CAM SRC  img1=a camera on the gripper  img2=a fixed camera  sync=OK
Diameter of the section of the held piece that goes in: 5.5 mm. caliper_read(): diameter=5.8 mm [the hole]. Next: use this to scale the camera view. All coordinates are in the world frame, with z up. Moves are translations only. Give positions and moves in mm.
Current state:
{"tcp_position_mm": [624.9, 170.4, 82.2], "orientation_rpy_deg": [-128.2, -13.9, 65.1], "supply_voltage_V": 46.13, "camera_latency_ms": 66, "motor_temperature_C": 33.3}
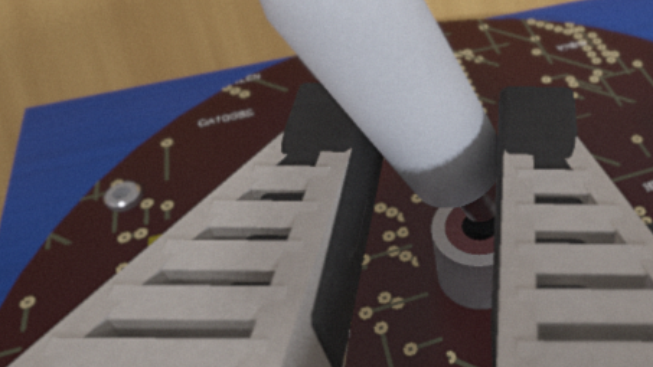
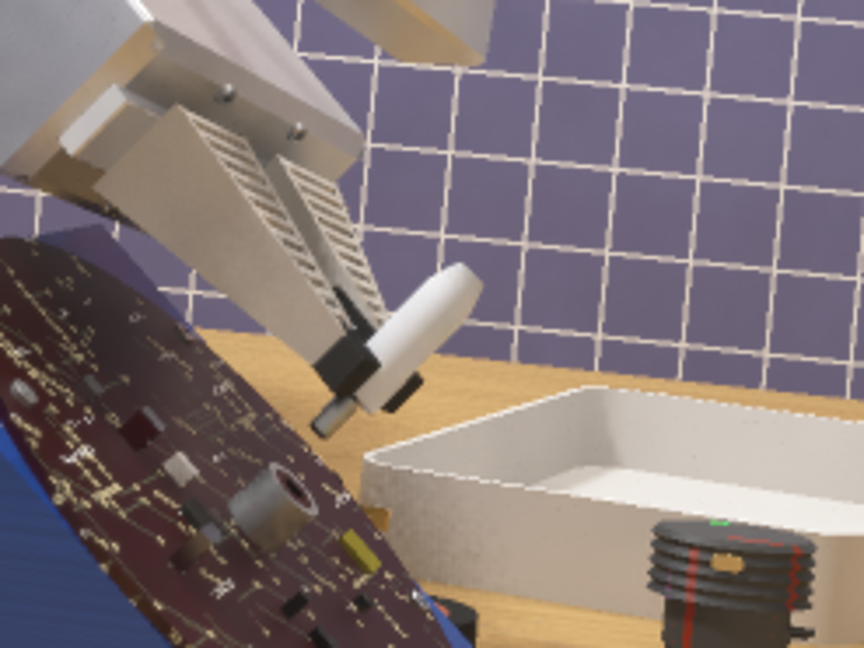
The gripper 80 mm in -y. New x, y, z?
[624.9, 90.4, 82.2]
